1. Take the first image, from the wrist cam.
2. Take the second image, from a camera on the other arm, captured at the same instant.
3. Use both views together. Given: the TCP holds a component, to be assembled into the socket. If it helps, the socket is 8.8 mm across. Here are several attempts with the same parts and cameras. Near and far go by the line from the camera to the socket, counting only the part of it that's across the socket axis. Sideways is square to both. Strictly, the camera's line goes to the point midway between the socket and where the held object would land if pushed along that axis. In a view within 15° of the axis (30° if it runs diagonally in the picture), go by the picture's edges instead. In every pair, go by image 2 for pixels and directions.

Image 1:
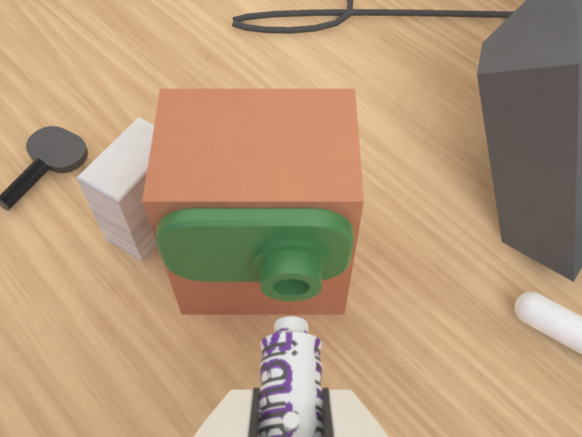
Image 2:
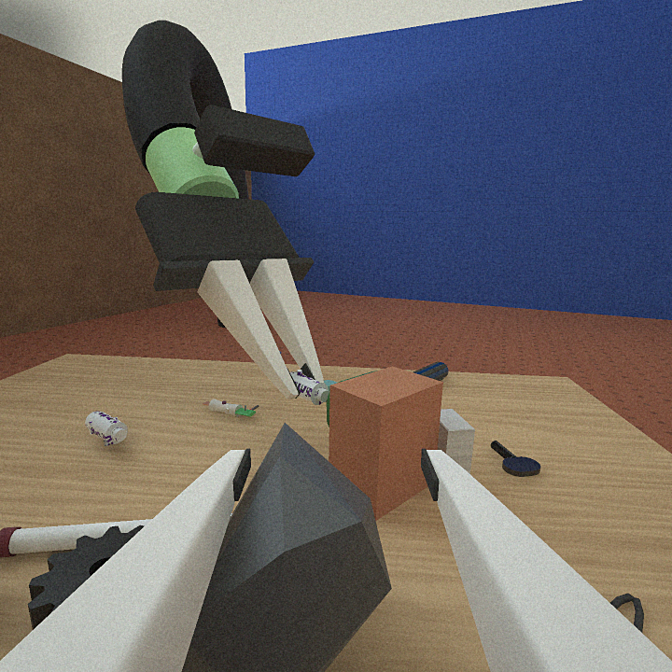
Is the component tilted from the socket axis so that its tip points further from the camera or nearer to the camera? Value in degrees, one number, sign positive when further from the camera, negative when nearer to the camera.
0.0

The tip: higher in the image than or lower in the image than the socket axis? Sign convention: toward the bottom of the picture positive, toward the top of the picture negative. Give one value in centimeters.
0.0

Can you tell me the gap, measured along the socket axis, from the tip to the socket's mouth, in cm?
0.9

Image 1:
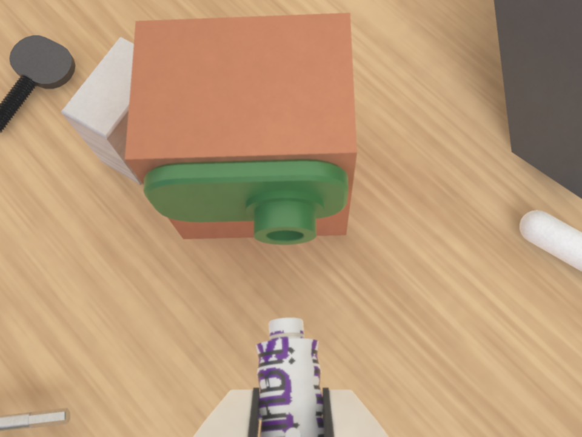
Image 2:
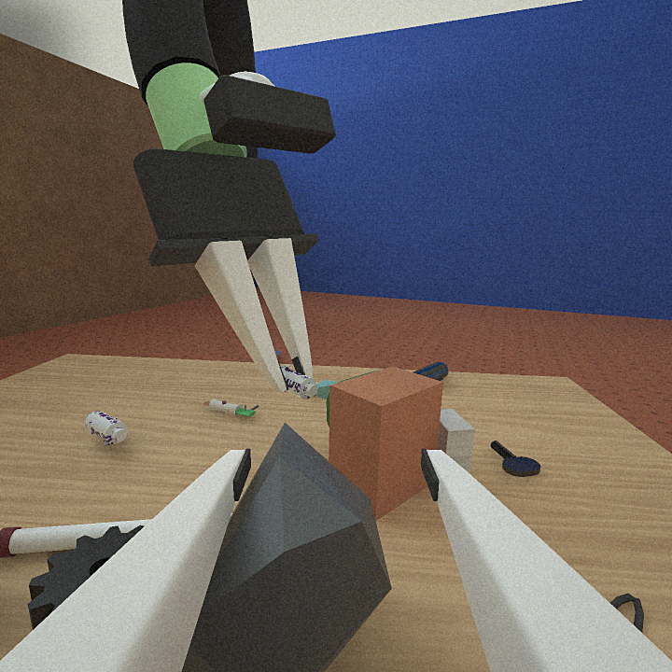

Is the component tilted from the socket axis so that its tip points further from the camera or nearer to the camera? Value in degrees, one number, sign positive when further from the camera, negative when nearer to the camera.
3.6

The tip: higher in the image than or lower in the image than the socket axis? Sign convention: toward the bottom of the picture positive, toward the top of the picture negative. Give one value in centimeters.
0.0

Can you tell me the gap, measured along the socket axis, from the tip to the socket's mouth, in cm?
2.0

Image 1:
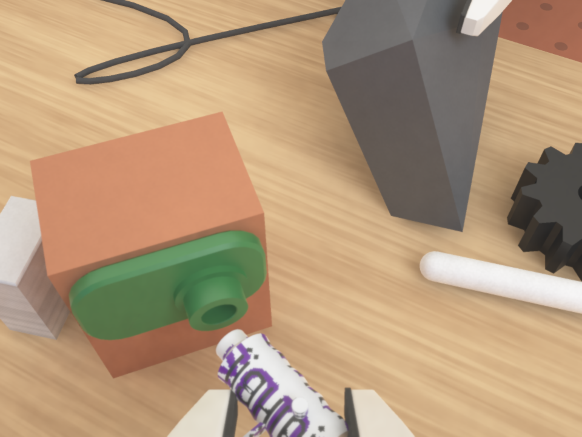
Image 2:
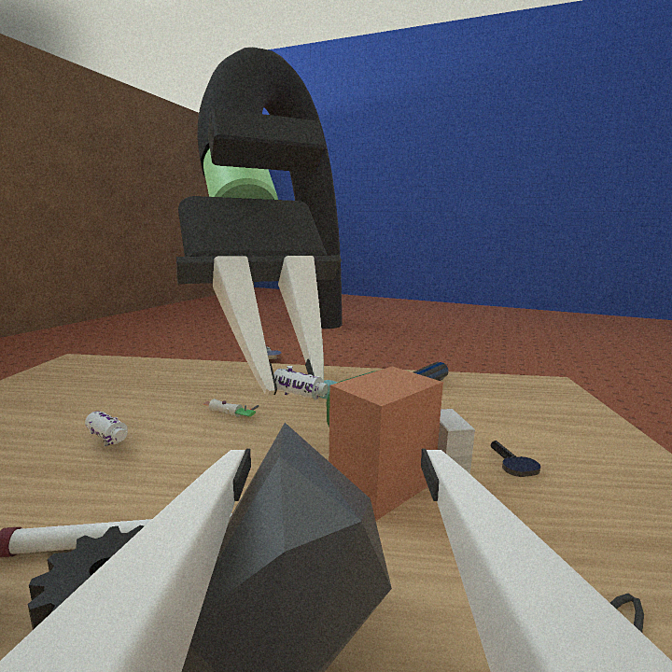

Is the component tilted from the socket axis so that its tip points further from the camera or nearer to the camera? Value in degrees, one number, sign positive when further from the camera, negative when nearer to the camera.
19.6

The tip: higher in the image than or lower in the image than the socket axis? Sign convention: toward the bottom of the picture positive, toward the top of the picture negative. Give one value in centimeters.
-0.3

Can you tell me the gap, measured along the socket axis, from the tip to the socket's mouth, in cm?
0.9

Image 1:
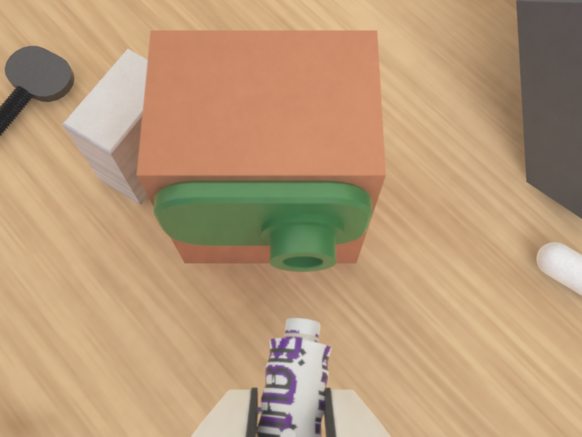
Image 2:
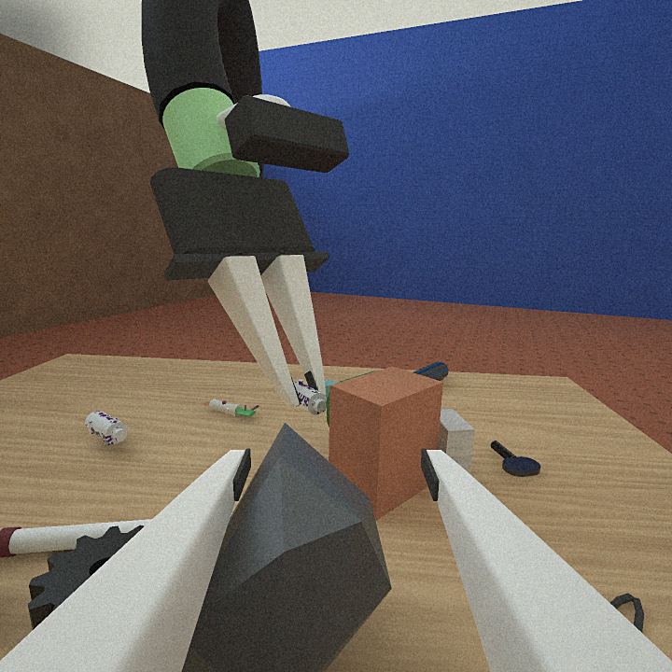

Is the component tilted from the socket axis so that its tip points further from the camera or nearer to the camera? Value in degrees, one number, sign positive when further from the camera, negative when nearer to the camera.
-7.2

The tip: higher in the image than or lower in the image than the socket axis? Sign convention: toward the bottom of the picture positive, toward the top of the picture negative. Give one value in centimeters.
0.6

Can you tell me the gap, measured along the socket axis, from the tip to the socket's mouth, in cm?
1.2
